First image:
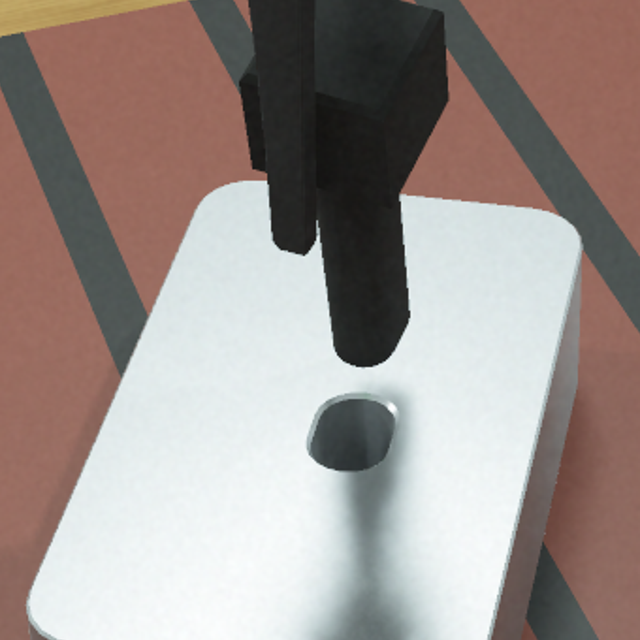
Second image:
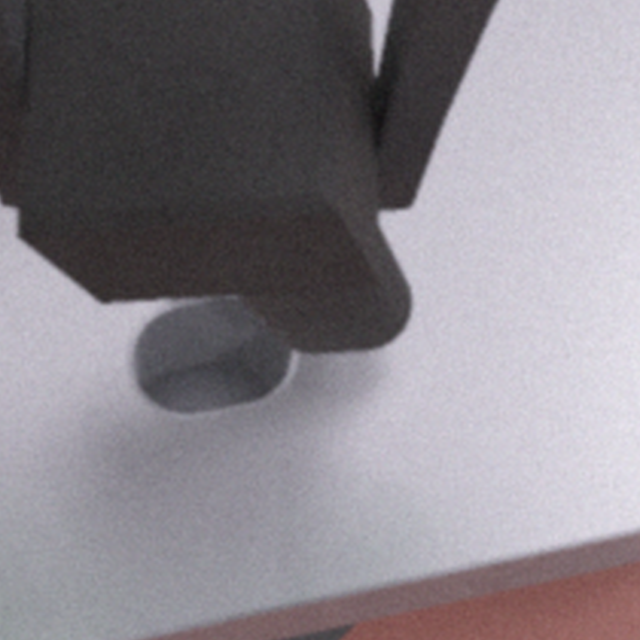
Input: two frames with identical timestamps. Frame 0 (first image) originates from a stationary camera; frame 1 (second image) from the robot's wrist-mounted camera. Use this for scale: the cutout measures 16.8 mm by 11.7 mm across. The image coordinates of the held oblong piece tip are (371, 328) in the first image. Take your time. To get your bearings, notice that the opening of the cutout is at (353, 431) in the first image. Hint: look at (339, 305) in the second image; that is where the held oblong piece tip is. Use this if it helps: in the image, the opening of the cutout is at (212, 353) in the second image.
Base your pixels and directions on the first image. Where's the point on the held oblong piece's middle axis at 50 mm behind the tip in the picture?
(348, 110)

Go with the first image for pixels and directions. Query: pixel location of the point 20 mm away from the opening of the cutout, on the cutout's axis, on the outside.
(349, 326)

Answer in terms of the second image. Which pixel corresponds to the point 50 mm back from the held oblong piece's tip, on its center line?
(222, 136)

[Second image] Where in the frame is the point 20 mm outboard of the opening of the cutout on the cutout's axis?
(215, 292)

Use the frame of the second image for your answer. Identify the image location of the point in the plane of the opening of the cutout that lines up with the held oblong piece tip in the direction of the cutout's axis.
(331, 334)

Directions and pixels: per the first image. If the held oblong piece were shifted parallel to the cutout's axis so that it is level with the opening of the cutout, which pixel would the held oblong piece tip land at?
(373, 378)

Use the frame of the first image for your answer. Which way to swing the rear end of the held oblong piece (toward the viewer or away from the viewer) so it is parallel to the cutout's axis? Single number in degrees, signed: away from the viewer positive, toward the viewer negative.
15

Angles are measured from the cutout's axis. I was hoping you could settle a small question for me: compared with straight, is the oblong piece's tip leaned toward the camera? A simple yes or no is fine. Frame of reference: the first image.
No

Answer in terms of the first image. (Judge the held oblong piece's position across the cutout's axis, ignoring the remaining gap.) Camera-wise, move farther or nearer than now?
Nearer

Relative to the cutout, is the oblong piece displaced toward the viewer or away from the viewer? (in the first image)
Away from the viewer

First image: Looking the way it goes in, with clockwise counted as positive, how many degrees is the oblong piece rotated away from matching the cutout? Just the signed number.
+12

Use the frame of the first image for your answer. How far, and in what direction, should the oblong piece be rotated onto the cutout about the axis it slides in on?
12 degrees counterclockwise

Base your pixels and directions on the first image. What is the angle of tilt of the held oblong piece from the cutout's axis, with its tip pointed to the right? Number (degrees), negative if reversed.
3

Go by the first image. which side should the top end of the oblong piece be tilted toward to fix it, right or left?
right

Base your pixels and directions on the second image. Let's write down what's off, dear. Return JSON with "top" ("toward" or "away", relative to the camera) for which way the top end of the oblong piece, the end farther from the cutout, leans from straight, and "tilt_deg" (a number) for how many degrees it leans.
{"top": "toward", "tilt_deg": 6}

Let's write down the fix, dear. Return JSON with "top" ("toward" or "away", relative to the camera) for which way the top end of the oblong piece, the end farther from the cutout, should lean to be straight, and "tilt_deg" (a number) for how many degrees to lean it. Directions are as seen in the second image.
{"top": "away", "tilt_deg": 6}
